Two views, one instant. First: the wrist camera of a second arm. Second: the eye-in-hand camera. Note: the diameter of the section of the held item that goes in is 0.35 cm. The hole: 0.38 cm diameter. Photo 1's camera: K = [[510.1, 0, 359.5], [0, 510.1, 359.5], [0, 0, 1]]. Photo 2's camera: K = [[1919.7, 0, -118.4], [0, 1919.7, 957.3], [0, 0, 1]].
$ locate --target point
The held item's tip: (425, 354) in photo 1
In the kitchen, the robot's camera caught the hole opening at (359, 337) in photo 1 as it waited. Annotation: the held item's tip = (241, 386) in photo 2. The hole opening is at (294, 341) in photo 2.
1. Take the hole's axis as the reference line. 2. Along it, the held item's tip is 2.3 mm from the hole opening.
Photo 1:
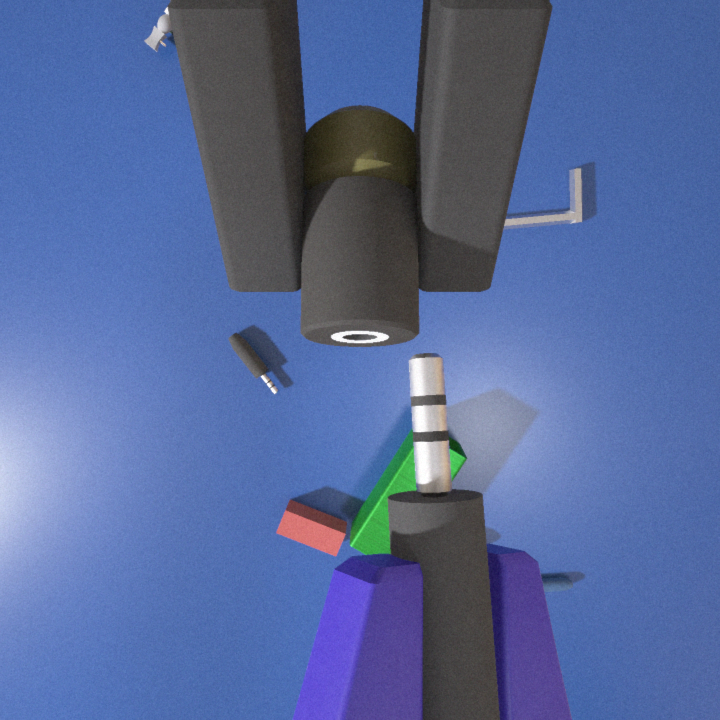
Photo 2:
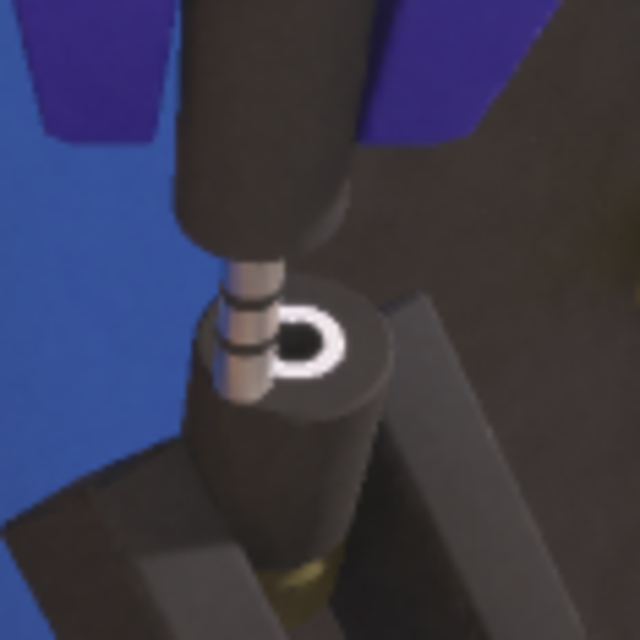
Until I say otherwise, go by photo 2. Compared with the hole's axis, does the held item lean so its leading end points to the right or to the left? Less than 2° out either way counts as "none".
Right
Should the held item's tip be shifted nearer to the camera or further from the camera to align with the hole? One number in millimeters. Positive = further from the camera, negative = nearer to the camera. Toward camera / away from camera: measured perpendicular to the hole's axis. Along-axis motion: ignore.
6.5
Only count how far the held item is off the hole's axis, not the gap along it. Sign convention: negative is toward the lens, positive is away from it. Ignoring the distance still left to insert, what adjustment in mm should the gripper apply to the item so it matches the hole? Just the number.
6.5
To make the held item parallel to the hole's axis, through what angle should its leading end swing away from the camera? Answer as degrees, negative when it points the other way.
-1
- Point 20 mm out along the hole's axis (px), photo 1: (359, 531)
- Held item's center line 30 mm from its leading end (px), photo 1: (445, 668)
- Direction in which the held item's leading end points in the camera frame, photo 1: [-0.05, -0.99, 0.12]
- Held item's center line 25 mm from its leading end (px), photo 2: (275, 22)
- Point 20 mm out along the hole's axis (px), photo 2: (350, 66)
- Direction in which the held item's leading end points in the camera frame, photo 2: [0.10, 0.45, 0.89]
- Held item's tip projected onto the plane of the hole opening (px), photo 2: (237, 413)
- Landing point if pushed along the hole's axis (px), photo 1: (425, 332)
